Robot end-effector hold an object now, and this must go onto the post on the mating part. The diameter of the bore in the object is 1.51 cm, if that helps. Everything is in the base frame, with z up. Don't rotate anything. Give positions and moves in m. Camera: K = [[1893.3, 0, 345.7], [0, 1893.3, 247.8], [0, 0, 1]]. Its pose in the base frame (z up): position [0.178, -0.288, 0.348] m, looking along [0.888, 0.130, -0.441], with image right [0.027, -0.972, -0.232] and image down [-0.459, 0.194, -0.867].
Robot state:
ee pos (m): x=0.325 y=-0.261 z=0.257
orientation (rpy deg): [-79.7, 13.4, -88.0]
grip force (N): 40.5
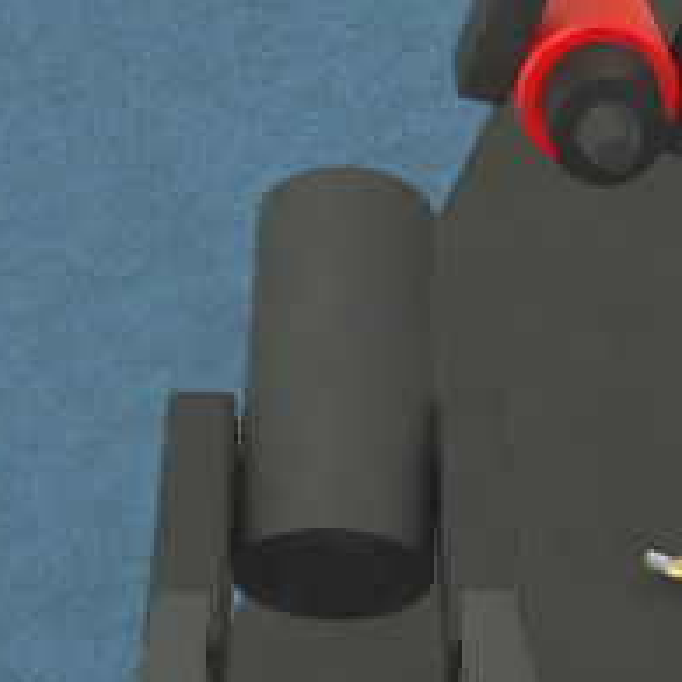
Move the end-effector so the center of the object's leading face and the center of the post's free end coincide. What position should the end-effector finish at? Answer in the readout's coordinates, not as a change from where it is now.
x=0.346 y=-0.289 z=0.248
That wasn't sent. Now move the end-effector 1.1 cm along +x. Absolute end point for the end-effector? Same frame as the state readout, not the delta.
x=0.336 y=-0.261 z=0.257
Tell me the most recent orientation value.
[-79.7, 13.4, -88.0]
